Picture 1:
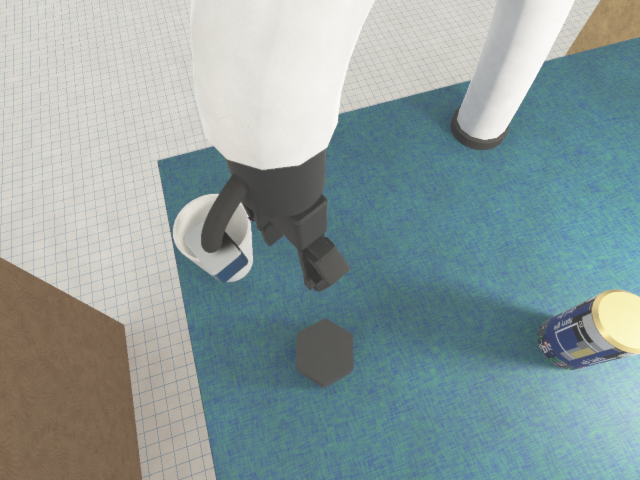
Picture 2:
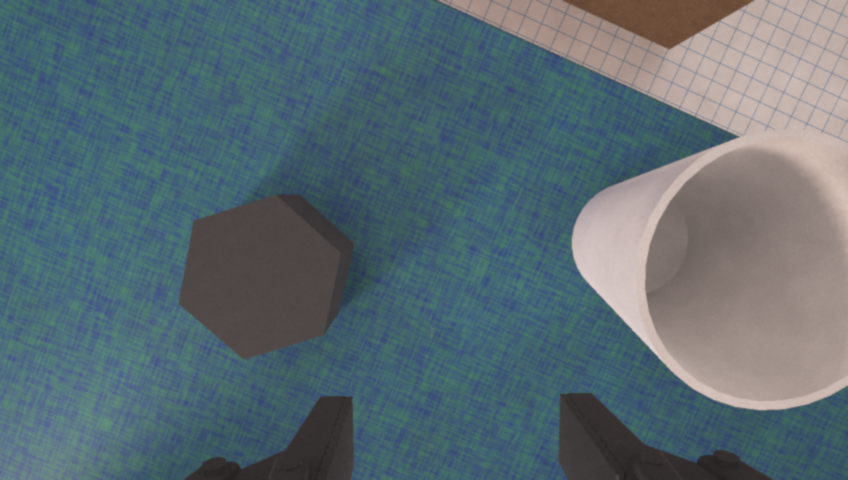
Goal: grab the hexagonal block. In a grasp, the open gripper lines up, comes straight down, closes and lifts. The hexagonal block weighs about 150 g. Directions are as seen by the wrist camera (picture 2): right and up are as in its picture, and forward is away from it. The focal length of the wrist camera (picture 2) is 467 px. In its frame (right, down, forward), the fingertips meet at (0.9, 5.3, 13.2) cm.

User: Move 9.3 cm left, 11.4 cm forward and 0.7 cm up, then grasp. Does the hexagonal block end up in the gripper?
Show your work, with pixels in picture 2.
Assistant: Open fingertips: (210, 329) and (320, 328)
Their height above the table: 1.0 cm
Way in: a finger hits the hexagonal block at (309, 339).
Answer: No.

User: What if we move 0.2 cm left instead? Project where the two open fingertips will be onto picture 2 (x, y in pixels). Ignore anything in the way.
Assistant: (346, 430) and (552, 427)

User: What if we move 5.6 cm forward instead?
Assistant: (374, 373) and (518, 371)

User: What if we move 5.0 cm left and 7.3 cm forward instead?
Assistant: (264, 362) and (396, 360)

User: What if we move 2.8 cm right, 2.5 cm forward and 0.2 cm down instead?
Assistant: (448, 407) and (621, 405)

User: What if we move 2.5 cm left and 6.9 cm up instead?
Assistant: (265, 184) and (471, 182)

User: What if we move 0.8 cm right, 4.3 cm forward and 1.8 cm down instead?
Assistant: (393, 431) and (548, 429)
